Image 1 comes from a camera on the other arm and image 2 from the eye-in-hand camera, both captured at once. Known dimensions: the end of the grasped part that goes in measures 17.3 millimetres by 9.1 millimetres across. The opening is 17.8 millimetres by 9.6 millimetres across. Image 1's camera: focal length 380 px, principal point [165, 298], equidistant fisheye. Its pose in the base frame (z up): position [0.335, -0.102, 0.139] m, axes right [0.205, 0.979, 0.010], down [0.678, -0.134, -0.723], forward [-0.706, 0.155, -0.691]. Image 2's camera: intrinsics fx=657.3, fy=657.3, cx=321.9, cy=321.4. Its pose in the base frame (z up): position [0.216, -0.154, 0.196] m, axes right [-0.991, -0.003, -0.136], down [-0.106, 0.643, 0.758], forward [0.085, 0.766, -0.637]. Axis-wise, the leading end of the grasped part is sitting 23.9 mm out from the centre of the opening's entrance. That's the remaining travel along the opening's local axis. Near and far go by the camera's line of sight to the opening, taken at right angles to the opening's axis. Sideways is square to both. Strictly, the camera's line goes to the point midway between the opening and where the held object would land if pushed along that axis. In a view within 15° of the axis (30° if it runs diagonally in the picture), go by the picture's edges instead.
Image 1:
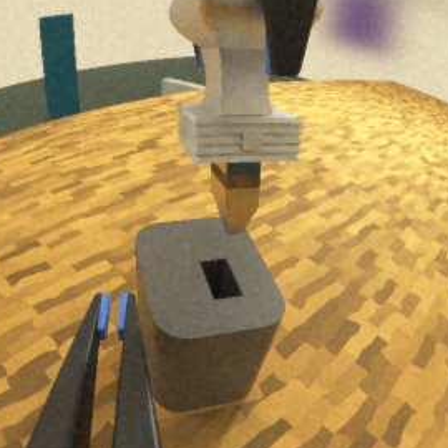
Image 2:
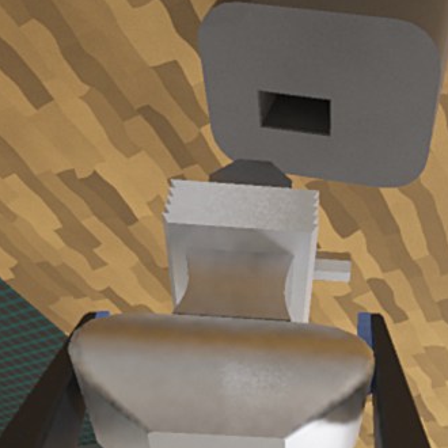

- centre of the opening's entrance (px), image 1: [220, 277]
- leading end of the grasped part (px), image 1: [231, 228]
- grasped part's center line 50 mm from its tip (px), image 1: [235, 53]
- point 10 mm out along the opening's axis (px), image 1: [224, 256]
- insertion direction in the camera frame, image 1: [-0.03, 0.66, 0.75]
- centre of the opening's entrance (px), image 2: [294, 113]
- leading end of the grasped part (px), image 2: [254, 167]
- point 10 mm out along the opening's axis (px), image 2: [284, 136]
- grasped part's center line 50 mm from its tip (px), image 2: [233, 336]
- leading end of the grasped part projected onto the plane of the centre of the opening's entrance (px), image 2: [281, 109]
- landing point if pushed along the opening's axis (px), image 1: [221, 284]
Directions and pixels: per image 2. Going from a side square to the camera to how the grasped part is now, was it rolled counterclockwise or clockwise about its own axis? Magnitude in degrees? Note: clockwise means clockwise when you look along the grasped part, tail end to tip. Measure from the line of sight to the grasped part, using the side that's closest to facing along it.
counterclockwise, 5 degrees
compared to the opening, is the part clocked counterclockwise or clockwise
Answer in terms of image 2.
clockwise
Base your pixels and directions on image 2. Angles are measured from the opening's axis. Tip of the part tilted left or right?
Left
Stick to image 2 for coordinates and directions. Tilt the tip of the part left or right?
Right
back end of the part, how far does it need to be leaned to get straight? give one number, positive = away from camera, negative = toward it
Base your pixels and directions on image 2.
+7°
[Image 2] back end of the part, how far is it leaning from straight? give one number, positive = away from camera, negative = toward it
-7°
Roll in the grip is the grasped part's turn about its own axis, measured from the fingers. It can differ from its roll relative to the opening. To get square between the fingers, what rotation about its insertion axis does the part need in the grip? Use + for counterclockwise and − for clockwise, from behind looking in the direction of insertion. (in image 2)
5°
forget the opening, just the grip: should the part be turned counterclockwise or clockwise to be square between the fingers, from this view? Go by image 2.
counterclockwise
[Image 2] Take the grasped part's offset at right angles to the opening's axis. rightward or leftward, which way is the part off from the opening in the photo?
leftward
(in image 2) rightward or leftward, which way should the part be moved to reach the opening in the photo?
rightward
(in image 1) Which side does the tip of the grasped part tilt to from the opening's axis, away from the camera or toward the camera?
toward
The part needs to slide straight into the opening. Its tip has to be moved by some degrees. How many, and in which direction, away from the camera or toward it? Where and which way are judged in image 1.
11 degrees, away from the camera.
